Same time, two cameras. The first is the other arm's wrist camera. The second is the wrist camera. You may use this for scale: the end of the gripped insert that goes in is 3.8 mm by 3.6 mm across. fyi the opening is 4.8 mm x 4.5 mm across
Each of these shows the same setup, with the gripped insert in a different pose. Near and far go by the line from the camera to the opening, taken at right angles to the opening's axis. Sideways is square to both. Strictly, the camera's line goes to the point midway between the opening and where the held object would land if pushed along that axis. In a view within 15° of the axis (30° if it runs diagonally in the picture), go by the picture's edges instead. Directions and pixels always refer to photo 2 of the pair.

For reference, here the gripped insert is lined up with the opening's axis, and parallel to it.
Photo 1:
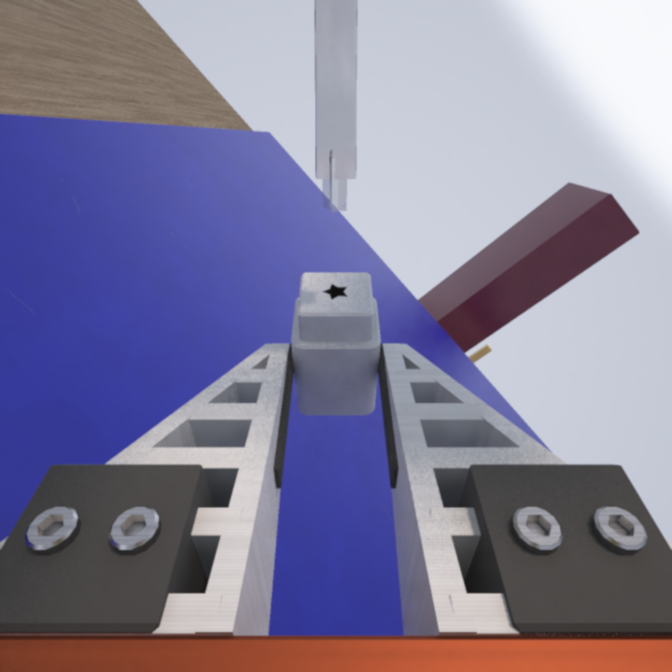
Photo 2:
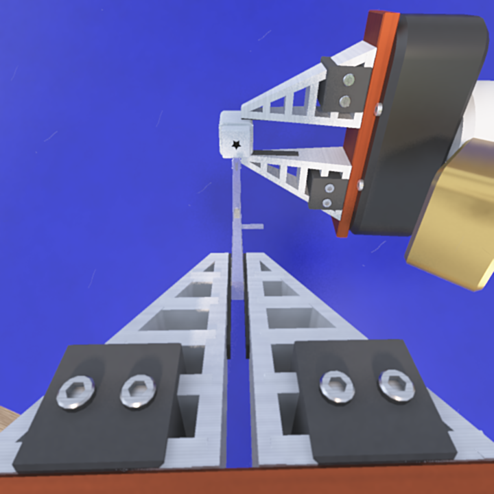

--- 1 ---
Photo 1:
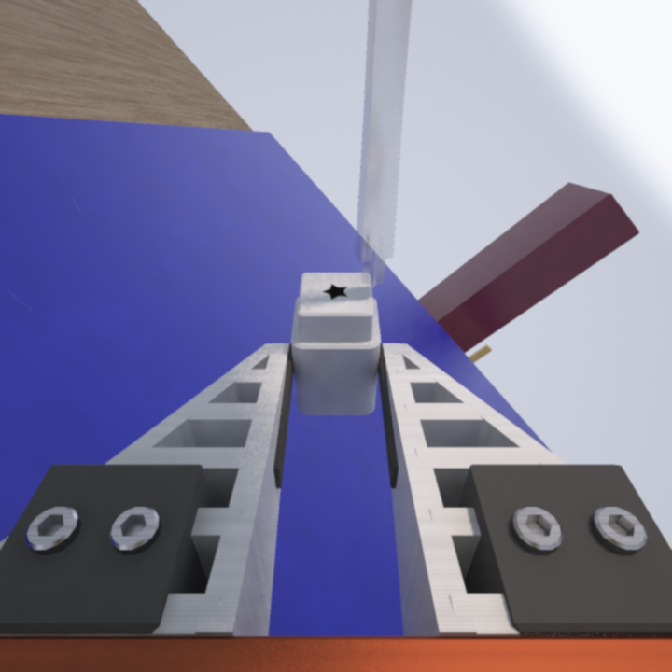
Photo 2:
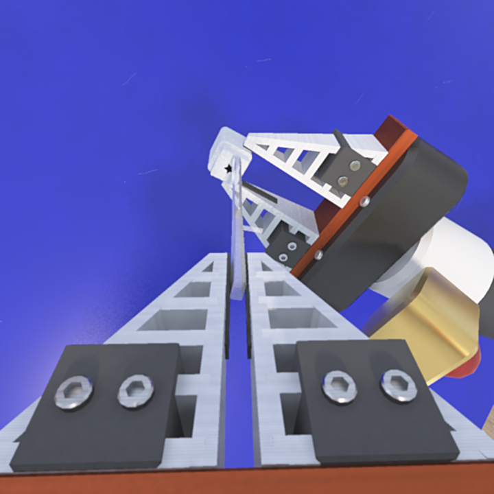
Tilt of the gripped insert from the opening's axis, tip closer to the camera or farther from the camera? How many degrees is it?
0°
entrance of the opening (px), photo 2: (229, 168)

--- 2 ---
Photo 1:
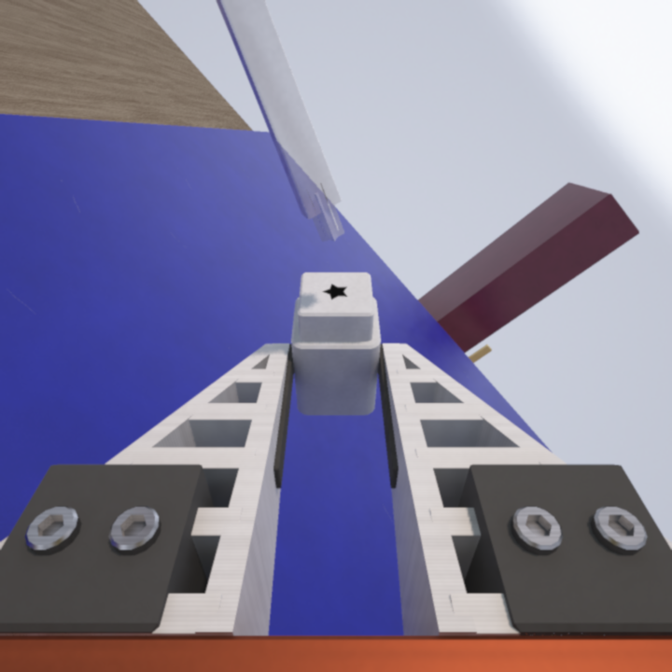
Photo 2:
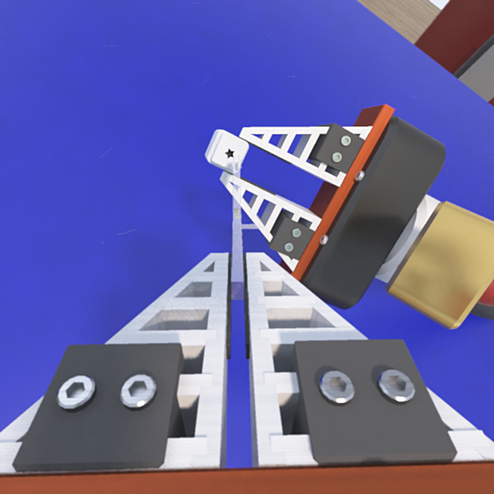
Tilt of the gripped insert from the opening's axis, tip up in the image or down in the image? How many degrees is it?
up, 17°
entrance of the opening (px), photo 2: (229, 153)

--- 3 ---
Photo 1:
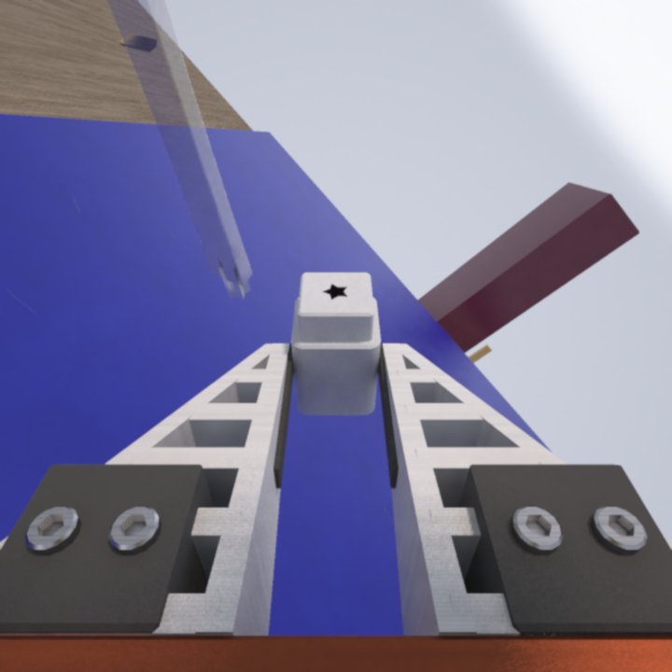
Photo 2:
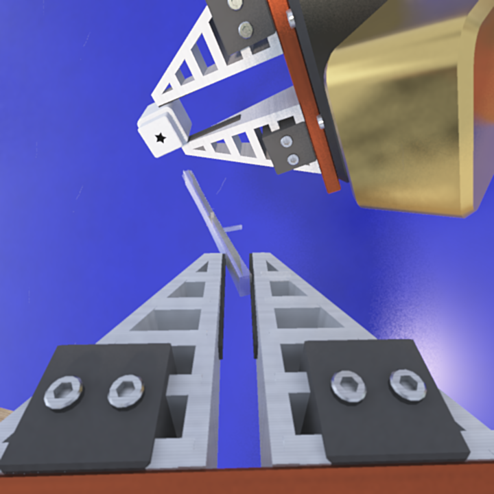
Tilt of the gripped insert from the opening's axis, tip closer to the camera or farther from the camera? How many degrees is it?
farther, 12°
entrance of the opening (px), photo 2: (160, 138)
